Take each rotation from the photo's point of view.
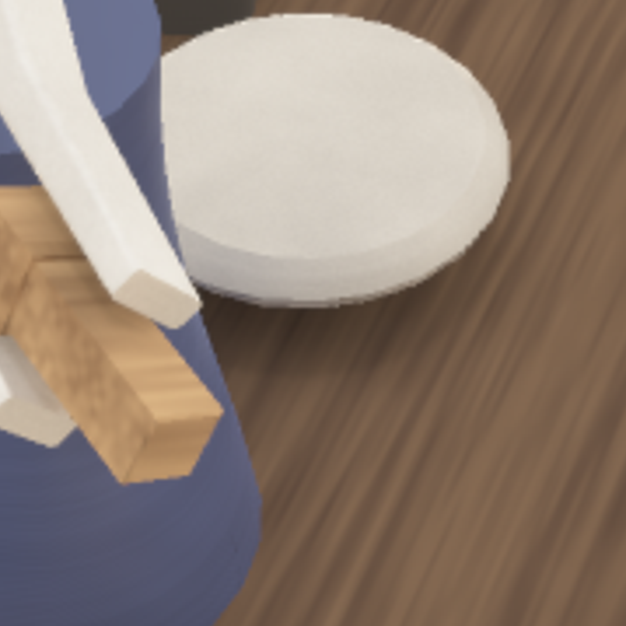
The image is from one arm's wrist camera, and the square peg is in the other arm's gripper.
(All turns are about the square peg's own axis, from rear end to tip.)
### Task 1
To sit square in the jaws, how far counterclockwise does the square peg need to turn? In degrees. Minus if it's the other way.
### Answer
-23
